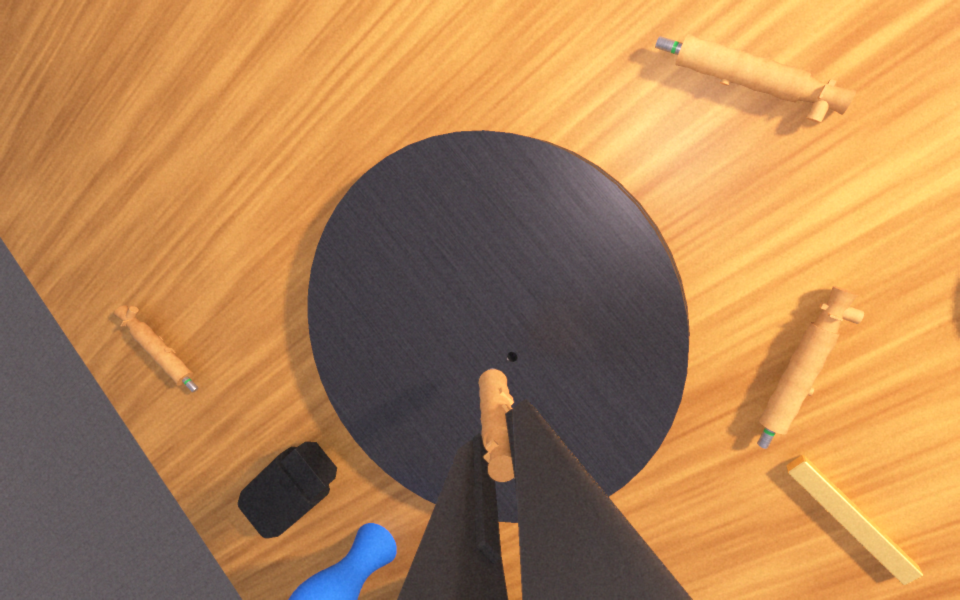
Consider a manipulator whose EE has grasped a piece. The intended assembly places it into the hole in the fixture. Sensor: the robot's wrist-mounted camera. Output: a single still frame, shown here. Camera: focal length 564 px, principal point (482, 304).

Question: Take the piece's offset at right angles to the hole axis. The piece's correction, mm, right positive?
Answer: 1 mm
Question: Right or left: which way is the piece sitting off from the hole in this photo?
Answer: left
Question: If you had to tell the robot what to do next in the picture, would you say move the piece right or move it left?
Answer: I'd say move it right.
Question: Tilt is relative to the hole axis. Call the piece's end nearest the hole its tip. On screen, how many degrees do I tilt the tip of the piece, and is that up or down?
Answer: 3°, down
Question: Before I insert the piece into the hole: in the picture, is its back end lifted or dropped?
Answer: Dropped
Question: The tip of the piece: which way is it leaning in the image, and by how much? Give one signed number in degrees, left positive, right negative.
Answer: 22°
